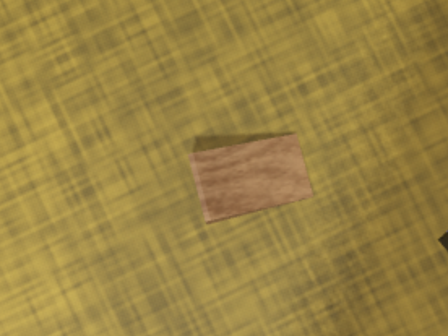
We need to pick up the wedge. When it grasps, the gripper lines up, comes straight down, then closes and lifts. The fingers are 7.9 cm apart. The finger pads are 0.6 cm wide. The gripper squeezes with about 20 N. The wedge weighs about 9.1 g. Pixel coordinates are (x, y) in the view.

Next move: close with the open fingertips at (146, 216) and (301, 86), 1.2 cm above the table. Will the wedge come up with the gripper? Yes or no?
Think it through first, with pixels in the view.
Way in: clear.
The fingers overlap it by 1.0 cm from their tips.
They meet a corner or a slope.
That's too steep for friction to hold.
Answer: No
